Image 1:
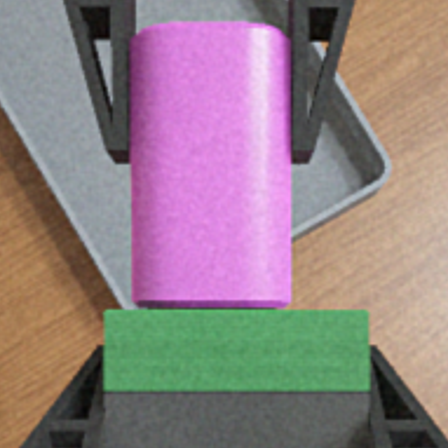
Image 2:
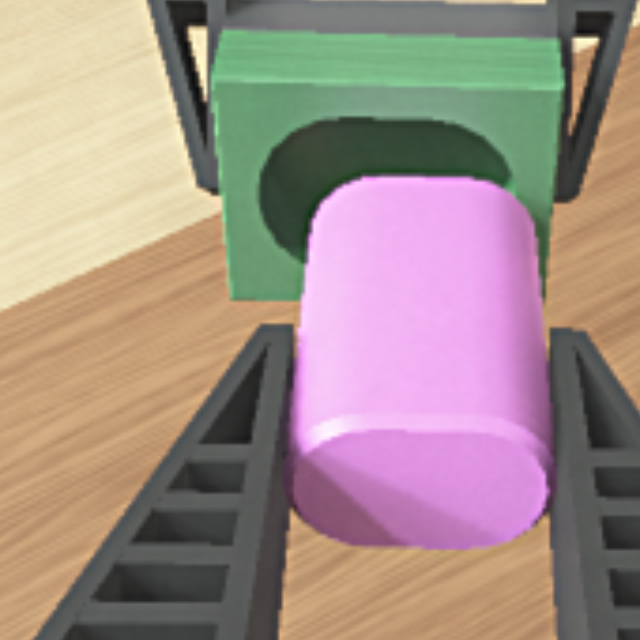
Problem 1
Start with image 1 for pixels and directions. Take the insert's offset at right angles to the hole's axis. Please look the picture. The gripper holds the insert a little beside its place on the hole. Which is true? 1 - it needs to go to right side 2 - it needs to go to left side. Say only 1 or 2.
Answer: 1

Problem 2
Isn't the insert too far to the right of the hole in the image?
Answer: No

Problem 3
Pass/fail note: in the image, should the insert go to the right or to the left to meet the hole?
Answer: To the right

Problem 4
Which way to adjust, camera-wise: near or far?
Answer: Near.
